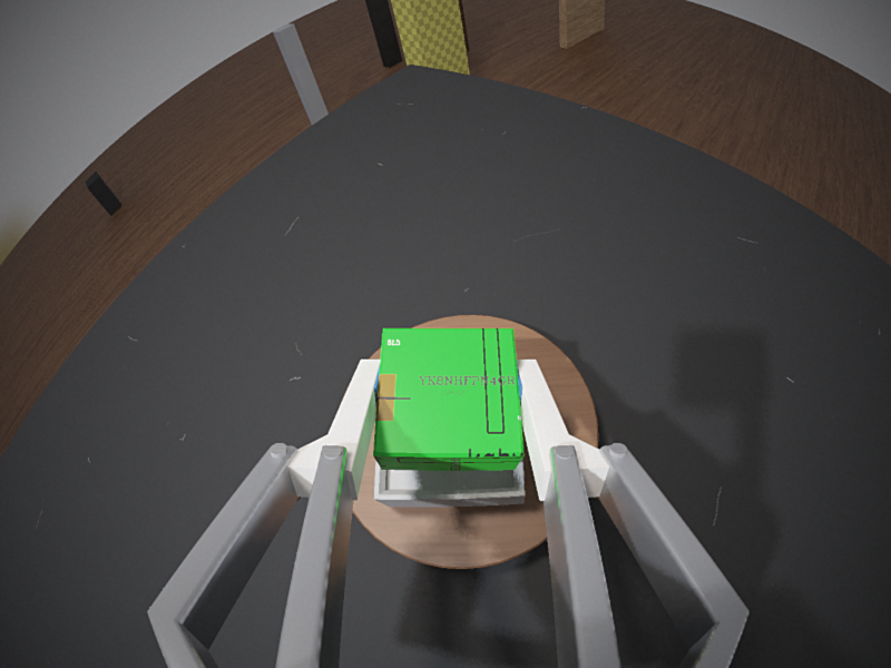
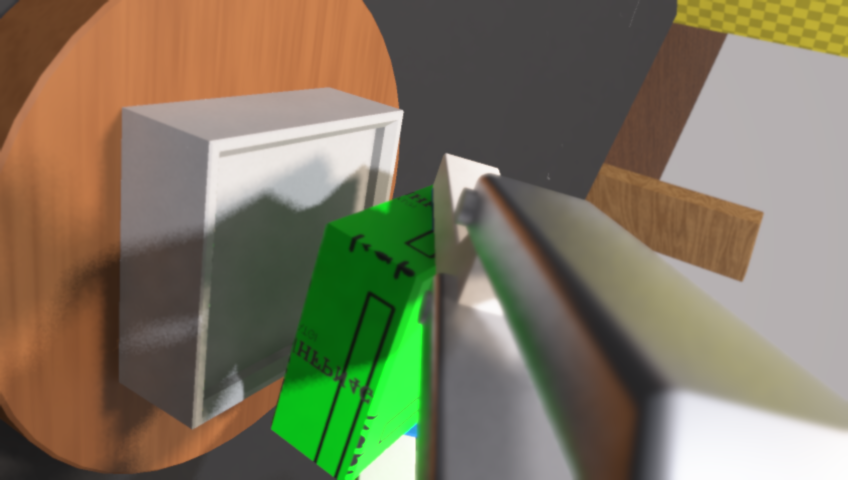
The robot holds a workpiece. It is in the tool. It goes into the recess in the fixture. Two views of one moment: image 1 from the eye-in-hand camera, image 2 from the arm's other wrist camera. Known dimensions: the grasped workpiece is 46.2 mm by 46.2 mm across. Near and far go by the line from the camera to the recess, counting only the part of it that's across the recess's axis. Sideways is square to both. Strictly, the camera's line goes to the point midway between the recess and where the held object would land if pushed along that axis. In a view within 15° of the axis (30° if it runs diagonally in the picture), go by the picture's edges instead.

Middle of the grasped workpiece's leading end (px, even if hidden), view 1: (448, 410)
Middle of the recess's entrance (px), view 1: (447, 427)
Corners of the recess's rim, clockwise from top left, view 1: (389, 374), (506, 366), (514, 486), (383, 489)
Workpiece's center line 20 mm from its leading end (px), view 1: (448, 387)
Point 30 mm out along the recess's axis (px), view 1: (433, 399)
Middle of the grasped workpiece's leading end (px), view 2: (367, 292)
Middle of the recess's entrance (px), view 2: (308, 256)
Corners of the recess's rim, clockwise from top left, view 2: (227, 161), (392, 128), (361, 320), (210, 405)
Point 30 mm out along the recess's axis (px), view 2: (426, 310)
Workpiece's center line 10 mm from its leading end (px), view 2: (405, 316)
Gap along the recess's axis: 15 mm
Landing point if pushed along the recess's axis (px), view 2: (311, 266)
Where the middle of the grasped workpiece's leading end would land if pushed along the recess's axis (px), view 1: (454, 423)
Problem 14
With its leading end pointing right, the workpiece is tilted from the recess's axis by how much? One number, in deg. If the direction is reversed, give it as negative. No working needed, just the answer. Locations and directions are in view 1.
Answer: -8
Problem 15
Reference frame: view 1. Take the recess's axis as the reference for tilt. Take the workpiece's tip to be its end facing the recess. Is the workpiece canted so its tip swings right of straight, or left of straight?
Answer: Left
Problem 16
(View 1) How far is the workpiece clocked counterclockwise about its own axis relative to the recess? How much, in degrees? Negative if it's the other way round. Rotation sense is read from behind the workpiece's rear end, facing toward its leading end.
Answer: 0
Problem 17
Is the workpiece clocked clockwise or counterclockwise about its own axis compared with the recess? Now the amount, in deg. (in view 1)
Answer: 0 degrees
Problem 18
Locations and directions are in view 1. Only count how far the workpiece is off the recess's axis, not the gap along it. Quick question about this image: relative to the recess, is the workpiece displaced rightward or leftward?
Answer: It's displaced rightward.
